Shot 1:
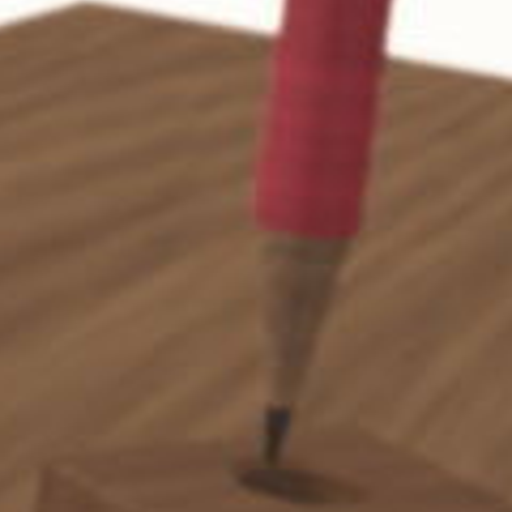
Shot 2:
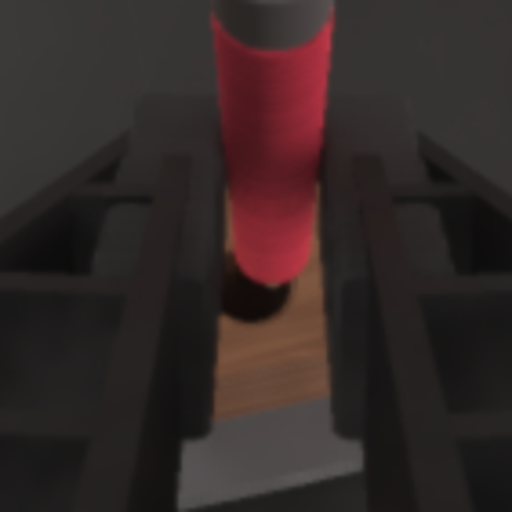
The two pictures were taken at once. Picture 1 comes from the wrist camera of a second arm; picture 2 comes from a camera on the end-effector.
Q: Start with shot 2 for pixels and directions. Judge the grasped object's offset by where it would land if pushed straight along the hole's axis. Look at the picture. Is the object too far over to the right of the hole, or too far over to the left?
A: right
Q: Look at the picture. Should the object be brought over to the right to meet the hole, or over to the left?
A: left
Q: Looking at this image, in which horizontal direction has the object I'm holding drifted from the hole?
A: To the right.
